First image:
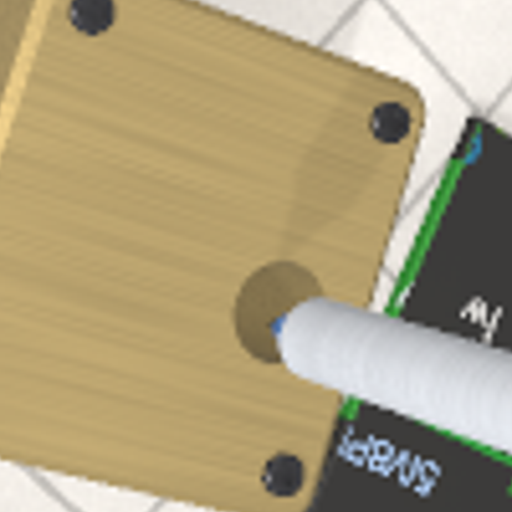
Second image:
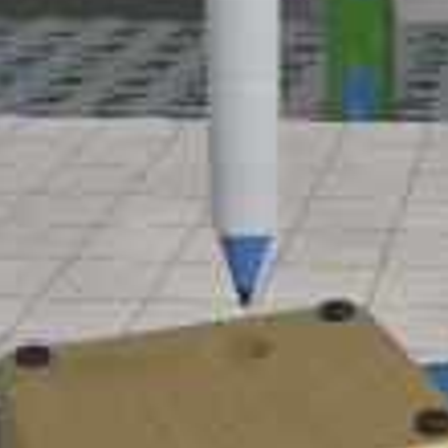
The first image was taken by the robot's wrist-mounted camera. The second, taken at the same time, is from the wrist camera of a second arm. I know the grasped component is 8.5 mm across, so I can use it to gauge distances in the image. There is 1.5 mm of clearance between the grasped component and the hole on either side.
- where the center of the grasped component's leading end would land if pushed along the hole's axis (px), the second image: [248, 360]

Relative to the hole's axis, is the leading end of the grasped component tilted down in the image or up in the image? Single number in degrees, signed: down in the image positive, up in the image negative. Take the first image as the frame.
-3

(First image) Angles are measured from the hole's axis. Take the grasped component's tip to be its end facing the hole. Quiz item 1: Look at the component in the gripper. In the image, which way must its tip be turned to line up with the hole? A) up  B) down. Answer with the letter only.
B
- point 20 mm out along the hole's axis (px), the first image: [370, 330]
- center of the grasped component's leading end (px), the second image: [244, 306]

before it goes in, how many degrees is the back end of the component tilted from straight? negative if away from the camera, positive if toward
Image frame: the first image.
+2°

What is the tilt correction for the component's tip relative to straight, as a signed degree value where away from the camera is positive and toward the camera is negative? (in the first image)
-2°
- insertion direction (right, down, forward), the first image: [-0.62, 0.00, 0.79]
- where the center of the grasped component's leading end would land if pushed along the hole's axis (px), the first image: [242, 317]
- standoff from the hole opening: 7.4 mm

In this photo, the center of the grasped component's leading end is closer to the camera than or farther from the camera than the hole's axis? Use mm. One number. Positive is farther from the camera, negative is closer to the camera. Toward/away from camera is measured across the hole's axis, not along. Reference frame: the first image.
-4.5

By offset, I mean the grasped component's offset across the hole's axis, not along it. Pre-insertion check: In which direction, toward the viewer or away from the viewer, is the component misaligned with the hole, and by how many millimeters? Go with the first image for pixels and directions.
Toward the viewer, 4.5 mm
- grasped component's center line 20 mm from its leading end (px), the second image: [243, 151]
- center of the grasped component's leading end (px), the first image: [273, 324]
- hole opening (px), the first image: [280, 312]
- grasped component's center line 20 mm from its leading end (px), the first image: [357, 351]
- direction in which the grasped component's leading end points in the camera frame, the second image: [-0.04, 0.88, 0.48]
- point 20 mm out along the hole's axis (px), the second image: [215, 201]
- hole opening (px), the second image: [226, 349]
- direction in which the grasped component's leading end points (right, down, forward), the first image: [-0.58, -0.04, 0.81]
